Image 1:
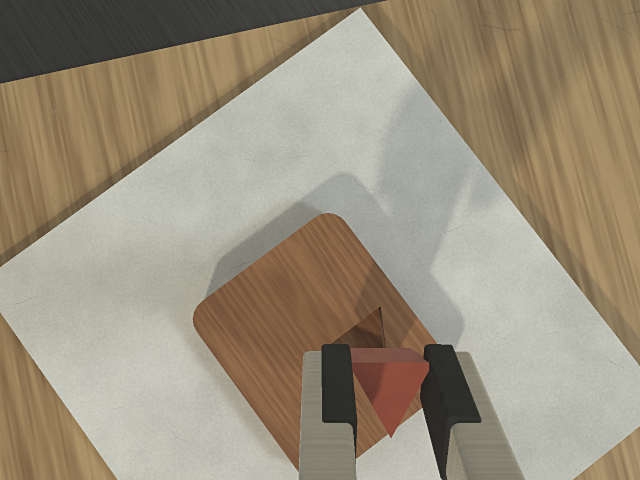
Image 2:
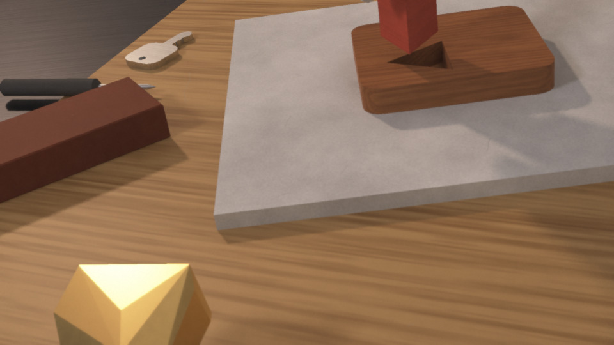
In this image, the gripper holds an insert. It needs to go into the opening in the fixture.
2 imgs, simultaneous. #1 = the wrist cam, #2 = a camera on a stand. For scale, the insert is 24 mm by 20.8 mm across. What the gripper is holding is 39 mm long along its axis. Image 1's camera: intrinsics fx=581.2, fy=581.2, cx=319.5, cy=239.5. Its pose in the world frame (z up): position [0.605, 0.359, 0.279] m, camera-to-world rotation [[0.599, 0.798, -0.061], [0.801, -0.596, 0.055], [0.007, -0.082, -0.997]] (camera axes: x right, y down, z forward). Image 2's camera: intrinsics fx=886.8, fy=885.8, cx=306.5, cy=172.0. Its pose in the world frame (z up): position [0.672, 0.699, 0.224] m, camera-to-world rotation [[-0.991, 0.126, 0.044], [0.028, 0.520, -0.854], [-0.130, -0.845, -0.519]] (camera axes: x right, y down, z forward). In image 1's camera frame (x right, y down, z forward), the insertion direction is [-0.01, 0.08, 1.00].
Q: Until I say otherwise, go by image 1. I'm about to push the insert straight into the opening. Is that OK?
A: No. Twist the insert 37° counterclockwise, as seen from its back end. Shift the insert 4 mm left and 5 mm up in the image. Then guide it straight in.
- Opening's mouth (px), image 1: (362, 349)
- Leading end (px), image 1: (376, 368)
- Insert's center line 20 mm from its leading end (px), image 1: (382, 377)
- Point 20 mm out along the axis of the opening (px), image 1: (367, 356)
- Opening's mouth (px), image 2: (427, 57)
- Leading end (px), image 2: (409, 40)
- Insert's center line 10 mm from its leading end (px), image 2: (407, 17)
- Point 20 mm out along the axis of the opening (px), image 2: (424, 12)
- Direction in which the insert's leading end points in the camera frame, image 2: [0.13, 0.85, 0.52]
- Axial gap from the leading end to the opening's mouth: 9 mm
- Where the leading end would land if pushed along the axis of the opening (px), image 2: (410, 59)
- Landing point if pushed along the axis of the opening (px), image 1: (373, 365)
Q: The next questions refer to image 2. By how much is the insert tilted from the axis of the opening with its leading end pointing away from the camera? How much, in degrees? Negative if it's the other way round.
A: 0
